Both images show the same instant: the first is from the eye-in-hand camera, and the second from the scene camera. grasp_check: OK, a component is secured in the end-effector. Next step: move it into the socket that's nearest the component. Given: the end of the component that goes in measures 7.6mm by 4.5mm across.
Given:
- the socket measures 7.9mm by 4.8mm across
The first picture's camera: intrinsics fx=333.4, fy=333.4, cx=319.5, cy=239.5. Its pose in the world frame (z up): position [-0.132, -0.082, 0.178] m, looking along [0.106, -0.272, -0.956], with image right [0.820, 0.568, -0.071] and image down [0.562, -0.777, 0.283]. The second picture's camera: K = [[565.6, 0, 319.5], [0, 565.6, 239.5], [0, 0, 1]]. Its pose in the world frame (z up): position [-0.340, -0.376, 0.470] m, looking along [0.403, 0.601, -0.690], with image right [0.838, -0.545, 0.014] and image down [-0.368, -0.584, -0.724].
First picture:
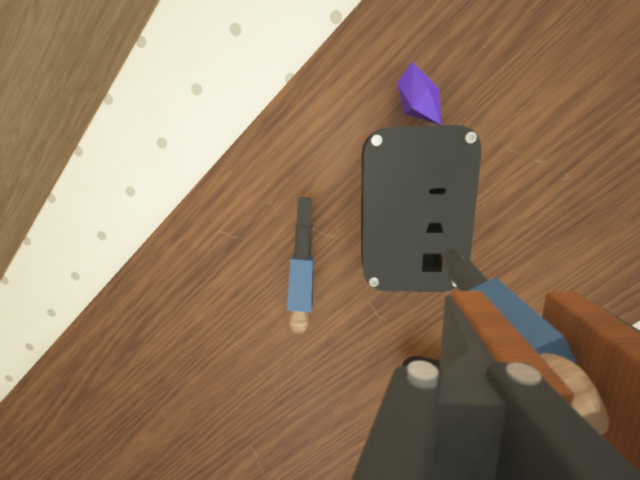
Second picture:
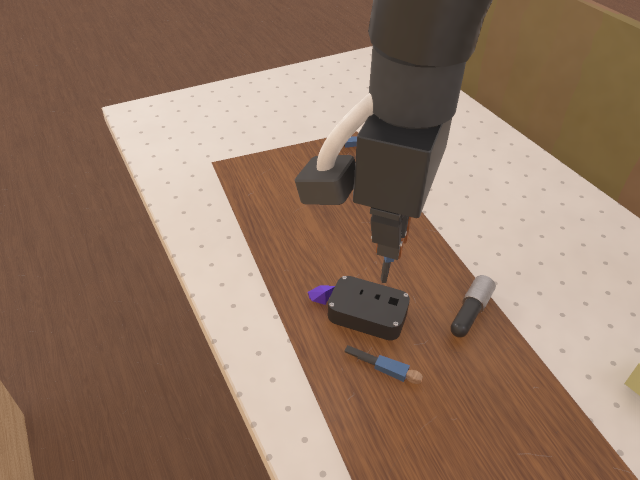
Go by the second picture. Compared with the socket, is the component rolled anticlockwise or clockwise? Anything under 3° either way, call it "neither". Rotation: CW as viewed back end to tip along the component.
anticlockwise
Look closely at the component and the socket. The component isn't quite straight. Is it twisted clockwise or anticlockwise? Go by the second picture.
anticlockwise
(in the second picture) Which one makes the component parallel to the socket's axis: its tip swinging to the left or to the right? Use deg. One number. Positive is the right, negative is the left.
3
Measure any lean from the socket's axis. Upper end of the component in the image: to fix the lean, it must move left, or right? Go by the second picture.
left
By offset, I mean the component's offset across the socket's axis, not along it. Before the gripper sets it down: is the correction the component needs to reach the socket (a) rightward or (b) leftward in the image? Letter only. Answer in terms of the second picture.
b
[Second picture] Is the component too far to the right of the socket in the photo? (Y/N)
Y
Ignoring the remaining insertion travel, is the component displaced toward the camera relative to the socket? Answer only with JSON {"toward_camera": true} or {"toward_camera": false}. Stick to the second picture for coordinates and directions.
{"toward_camera": true}
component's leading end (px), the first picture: (449, 255)
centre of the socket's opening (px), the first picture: (434, 228)
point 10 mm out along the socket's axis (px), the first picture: (440, 233)
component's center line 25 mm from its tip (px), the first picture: (472, 284)
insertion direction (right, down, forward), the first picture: [0.07, -0.28, 0.96]
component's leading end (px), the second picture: (383, 280)
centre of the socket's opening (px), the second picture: (377, 296)
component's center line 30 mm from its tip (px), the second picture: (387, 260)
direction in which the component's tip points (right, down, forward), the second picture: [-0.06, 0.71, 0.70]
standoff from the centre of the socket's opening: 27.6 mm
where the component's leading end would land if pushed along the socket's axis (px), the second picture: (380, 298)
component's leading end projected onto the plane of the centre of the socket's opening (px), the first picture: (431, 236)
